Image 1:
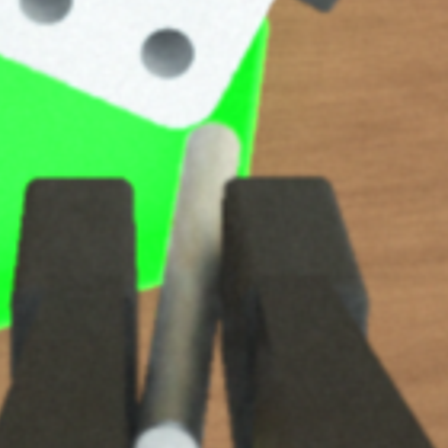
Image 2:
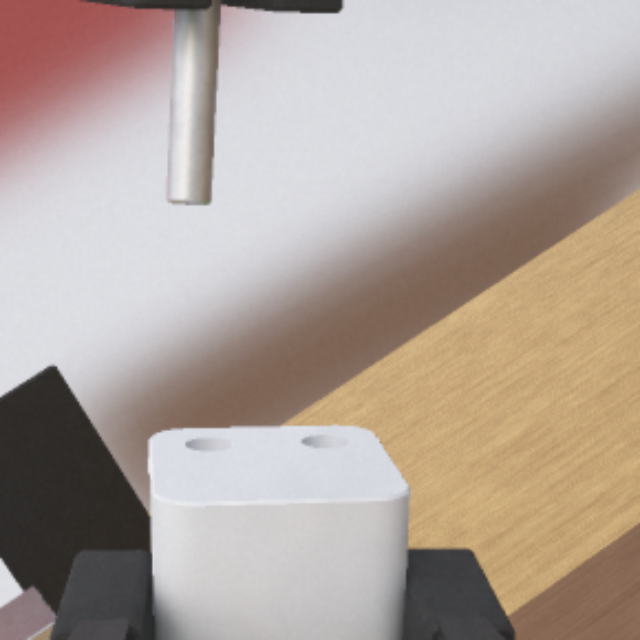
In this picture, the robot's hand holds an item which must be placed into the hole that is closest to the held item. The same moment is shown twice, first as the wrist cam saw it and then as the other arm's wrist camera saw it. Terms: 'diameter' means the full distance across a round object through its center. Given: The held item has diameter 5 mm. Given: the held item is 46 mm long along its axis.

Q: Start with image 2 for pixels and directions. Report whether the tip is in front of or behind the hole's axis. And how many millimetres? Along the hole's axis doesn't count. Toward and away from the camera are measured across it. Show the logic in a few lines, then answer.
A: Image 2: tip at (188, 204), hole at (209, 444)
Image 1: tip at (212, 145), hole at (167, 53)
Let g be the gap along the axis, d the offset away from image 2's camera, and s the offset to the right in image 2
s ≈ -2.1 mm
In image 2 it looks 26.6 mm out along the axis: 0.96 g + 0.28 d = 26.6
In image 1 it looks 8.7 mm out along the axis: 0.36 g + 0.78 d - 0.51 s = 8.7
Solving: g = 28.7 mm, d = -3.5 mm
Answer: in front, 3.5 mm

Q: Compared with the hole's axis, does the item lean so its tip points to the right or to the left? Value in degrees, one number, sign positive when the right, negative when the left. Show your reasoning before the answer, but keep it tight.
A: Tip at (188, 204)
10 mm back along its center line: (192, 109)
If it were straight, that would be at (187, 109)
The difference has a component of 5.7 px to the right
At about 9.18 px/mm, that's 5.7 / 9.18 = 0.6 mm
Its rear end leans asin(0.6 / 10) = 3° that way, so its tip points to the left
Answer: -3

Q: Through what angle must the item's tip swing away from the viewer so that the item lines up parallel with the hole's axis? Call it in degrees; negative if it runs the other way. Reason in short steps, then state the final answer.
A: If it were straight, the item would be seen about 84° from end-on
It's seen about 92° from end-on
Its rear end leans 92 - 84 = 8° away from the viewer, so its tip points toward the viewer
Answer: 8
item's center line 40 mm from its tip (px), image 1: (173, 404)
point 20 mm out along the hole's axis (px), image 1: (173, 127)
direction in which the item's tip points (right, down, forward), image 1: [0.09, -0.50, 0.86]
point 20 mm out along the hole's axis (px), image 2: (207, 278)
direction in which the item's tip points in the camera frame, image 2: [-0.06, 0.97, 0.23]
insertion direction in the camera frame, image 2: [0.00, 0.93, 0.36]
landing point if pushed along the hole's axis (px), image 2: (192, 452)
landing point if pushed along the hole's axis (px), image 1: (199, 36)

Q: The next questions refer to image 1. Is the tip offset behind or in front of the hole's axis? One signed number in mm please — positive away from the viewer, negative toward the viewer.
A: -1.5

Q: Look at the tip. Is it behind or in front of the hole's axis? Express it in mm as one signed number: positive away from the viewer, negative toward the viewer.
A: -1.5
